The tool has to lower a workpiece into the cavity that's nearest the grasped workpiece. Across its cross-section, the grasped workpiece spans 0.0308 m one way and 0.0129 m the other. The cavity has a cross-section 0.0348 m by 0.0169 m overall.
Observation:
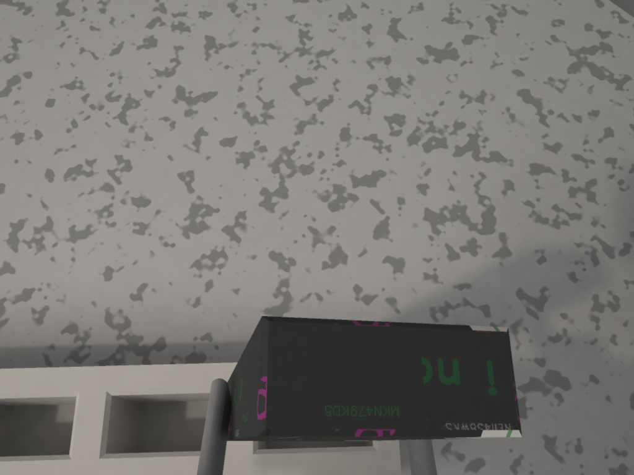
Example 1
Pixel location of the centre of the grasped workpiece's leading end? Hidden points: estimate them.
(288, 413)
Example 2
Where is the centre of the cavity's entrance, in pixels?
(314, 418)
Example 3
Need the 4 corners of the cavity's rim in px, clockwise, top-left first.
(258, 391), (369, 388), (373, 446), (257, 449)
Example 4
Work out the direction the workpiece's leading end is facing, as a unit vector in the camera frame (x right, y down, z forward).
[-0.21, 0.35, 0.91]
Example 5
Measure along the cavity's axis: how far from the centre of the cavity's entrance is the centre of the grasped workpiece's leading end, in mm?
Can't tell exactly from nearly end-on: about 21 to 40 mm. A side view would help.
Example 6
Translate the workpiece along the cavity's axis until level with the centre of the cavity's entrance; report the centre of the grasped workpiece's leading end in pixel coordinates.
(294, 419)
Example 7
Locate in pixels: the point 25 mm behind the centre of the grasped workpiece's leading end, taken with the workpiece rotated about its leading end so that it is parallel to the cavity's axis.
(282, 406)
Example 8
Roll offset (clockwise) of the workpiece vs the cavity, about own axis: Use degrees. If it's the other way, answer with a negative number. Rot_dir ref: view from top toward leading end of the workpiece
2
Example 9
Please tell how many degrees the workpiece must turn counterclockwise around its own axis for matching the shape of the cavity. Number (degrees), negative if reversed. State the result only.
2
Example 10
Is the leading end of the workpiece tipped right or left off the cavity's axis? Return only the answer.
Left
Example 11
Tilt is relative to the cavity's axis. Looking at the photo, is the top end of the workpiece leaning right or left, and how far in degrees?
Right, 12°
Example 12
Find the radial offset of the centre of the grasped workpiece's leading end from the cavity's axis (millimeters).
6.3
